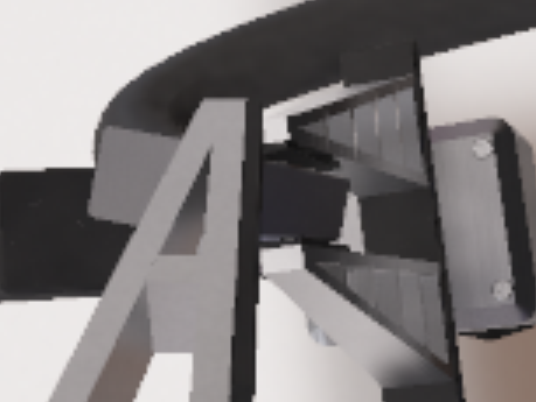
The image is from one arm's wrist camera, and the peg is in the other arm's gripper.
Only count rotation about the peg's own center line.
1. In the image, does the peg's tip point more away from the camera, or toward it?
toward

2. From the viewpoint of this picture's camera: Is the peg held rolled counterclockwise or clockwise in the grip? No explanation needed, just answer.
clockwise

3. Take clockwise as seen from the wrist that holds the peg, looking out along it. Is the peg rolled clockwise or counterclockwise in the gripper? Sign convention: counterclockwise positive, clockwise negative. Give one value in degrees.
+19
